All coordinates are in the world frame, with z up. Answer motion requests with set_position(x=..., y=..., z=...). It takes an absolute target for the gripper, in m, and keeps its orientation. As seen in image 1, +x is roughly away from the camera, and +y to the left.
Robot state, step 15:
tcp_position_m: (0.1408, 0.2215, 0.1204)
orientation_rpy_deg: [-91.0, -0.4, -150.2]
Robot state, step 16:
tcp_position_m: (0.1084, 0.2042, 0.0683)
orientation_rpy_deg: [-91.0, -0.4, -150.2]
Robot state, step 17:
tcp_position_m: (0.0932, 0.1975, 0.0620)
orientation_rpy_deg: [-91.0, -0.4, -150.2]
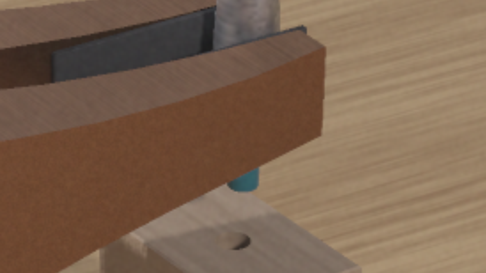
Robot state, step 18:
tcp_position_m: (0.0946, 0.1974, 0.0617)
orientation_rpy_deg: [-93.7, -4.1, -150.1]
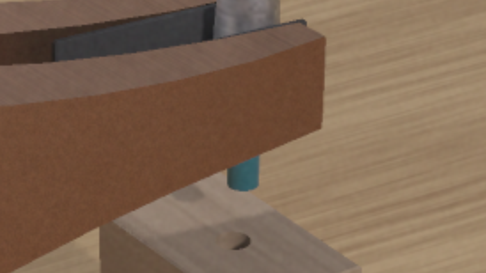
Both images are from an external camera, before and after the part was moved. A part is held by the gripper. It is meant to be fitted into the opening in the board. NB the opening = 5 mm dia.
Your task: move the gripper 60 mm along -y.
set_position(x=0.0946, y=0.1374, z=0.0617)

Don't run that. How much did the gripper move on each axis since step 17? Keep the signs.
(0.0014, -0.0001, -0.0003)
